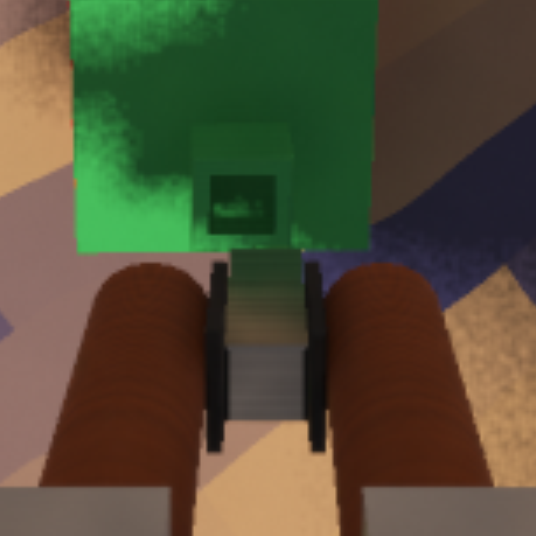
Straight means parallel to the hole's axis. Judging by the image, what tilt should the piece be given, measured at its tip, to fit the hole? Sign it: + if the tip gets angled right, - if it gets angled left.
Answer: -2°

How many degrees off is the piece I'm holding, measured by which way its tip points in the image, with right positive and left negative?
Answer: 2°

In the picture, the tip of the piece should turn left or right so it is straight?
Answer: left

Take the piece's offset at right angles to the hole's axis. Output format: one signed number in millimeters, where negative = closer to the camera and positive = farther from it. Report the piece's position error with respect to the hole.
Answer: -1.6

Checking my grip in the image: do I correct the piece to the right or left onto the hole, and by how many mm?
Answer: Left, 2.0 mm

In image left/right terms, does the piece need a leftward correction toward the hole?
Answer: Yes

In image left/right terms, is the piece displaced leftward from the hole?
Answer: No

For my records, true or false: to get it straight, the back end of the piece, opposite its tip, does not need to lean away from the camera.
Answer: False
